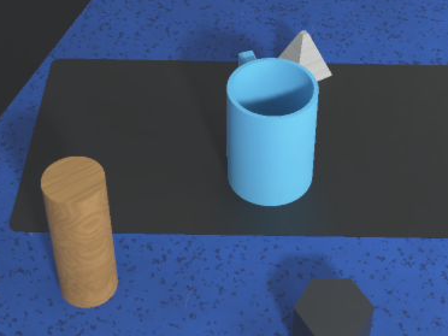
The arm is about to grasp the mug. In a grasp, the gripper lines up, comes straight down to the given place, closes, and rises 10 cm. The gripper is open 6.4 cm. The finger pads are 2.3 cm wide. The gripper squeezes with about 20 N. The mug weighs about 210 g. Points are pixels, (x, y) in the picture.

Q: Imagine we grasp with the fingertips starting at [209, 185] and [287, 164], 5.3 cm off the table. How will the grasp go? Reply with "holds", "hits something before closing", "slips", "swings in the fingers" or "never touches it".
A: hits something before closing
